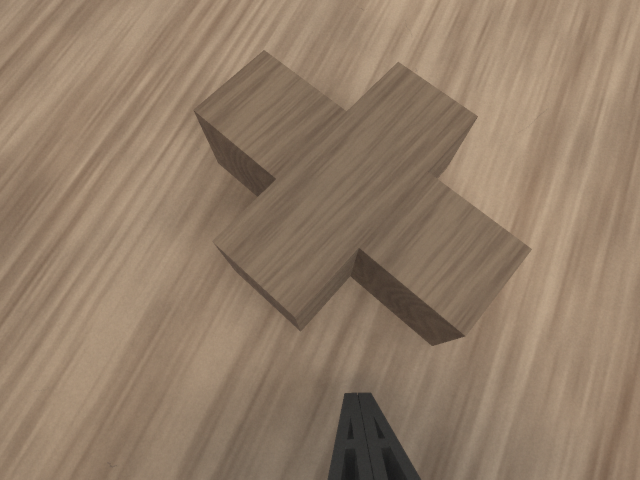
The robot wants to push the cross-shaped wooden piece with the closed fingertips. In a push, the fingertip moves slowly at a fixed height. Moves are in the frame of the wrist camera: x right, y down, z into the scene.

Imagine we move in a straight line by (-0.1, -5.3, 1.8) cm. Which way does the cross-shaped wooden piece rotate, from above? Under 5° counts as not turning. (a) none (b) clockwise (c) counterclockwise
a

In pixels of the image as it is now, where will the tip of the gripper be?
(349, 212)

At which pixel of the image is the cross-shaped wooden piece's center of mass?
(348, 198)

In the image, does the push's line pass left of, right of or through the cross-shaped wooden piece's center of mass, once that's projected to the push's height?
Through it

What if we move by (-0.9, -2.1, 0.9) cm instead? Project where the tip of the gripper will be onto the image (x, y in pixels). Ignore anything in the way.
(321, 322)

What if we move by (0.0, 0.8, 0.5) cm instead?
(356, 430)
